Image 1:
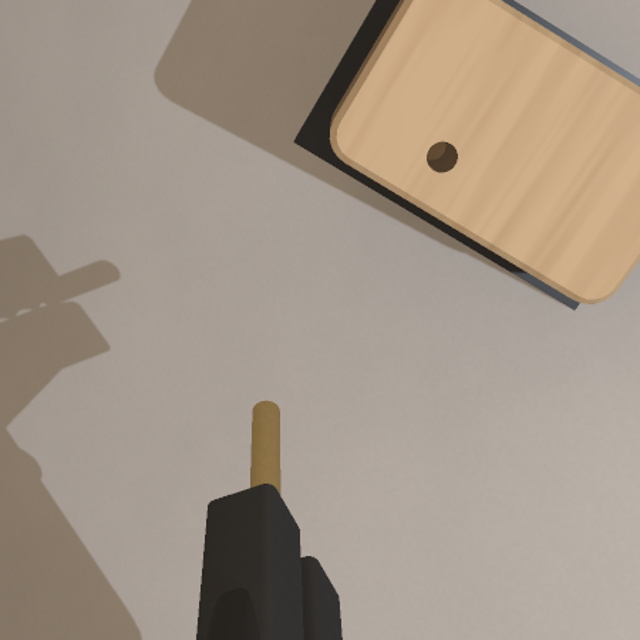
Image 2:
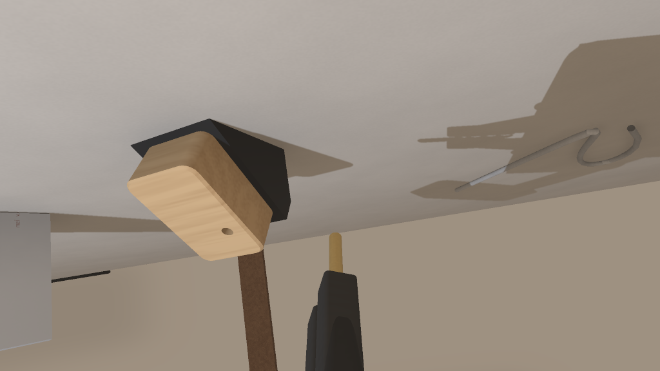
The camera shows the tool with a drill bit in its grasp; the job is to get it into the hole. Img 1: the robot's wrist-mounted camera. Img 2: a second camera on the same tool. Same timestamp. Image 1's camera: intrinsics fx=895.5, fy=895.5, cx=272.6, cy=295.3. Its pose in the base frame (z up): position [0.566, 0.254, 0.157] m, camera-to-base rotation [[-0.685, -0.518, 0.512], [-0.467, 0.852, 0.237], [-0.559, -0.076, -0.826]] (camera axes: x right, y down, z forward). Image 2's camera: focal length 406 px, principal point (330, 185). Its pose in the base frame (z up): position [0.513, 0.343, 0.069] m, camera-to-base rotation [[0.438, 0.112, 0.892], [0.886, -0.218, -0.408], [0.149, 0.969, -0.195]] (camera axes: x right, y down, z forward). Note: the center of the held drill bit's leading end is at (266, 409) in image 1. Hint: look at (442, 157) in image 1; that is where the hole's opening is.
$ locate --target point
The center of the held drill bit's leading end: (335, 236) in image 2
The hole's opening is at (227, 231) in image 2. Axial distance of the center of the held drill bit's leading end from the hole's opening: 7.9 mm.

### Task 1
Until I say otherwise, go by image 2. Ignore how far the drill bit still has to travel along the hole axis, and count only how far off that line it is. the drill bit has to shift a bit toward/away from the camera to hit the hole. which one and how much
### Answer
away, 21.1 mm

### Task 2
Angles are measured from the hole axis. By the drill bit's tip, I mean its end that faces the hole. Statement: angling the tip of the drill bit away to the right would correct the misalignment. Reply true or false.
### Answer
true

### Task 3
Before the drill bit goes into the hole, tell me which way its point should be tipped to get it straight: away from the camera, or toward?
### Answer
Toward

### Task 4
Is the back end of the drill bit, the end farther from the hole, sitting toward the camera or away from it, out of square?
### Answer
Toward the camera

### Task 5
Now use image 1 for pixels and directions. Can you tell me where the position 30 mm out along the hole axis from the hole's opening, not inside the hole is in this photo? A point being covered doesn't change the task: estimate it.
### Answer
(477, 194)

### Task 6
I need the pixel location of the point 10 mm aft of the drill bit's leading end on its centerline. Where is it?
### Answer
(265, 462)

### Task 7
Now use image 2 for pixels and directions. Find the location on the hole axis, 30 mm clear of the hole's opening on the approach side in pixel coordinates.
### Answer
(196, 317)

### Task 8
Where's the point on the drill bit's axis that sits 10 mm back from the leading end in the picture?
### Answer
(335, 260)

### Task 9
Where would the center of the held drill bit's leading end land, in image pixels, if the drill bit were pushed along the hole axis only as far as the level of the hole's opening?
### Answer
(337, 215)

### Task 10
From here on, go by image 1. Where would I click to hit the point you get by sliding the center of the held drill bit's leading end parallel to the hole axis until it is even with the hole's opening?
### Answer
(270, 387)
